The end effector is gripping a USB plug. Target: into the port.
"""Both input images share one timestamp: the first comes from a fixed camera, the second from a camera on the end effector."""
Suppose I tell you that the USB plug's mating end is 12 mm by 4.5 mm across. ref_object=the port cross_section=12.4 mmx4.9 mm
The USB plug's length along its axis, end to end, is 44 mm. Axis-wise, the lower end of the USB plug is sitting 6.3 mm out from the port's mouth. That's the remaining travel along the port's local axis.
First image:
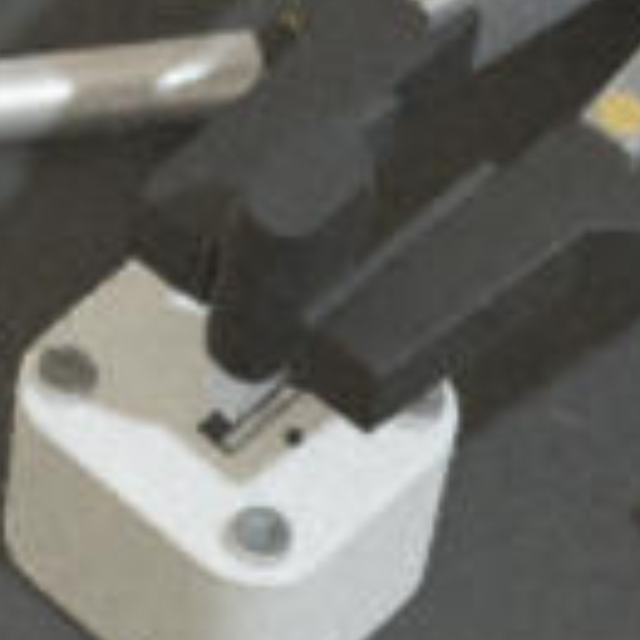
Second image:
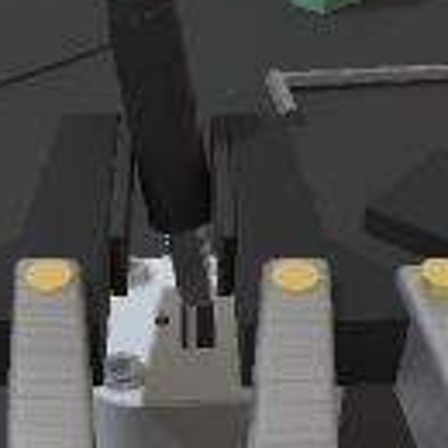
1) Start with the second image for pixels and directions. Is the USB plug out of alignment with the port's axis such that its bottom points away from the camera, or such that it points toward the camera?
Toward
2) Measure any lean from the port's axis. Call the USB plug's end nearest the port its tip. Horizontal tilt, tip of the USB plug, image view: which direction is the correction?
Left
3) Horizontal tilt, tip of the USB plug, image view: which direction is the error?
Right
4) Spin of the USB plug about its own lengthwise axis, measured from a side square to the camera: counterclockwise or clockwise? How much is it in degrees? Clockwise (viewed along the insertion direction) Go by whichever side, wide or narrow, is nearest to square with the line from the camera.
Clockwise, 5°
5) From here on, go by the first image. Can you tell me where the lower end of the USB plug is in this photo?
(260, 369)
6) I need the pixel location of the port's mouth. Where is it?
(254, 406)
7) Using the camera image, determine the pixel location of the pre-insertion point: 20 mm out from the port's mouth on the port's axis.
(274, 286)
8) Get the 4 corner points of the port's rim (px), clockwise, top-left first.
(193, 428), (277, 355), (314, 385), (230, 458)
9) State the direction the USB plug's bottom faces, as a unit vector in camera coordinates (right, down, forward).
[-0.05, 0.48, 0.88]
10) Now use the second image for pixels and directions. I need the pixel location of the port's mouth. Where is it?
(197, 320)
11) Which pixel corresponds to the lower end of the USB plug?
(197, 286)
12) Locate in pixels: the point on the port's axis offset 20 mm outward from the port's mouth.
(194, 206)
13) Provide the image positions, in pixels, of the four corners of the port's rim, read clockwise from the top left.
(181, 295), (212, 294), (216, 348), (181, 349)
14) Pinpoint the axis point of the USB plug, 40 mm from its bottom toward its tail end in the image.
(143, 11)
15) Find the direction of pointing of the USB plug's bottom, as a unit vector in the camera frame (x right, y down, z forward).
[0.18, 0.92, 0.36]
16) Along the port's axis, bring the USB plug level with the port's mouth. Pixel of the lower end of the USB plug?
(198, 320)
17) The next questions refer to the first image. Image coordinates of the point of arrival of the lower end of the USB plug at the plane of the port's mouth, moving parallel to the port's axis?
(253, 406)
